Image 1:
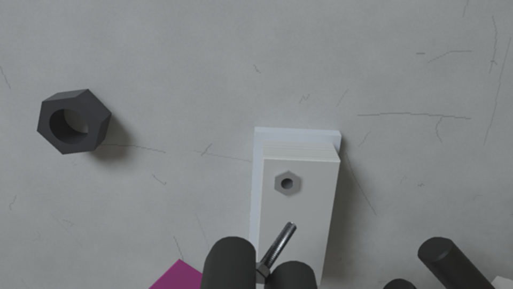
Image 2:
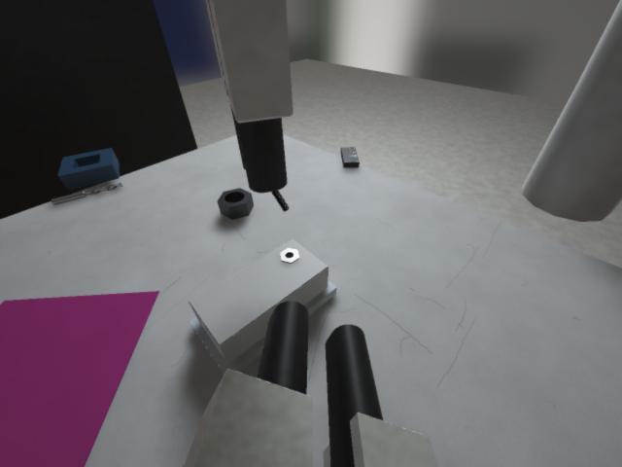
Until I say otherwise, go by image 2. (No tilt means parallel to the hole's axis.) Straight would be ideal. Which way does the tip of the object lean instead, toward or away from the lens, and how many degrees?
Toward the lens, 20.1°
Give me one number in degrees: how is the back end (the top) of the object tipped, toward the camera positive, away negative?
-20.1°
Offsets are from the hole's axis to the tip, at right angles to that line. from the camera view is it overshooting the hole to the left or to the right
to the right
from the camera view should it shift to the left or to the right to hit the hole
to the left
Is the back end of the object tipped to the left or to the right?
left
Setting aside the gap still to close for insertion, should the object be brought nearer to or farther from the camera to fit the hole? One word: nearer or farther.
nearer
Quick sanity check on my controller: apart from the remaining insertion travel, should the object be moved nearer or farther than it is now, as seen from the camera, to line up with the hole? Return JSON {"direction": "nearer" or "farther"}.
{"direction": "nearer"}
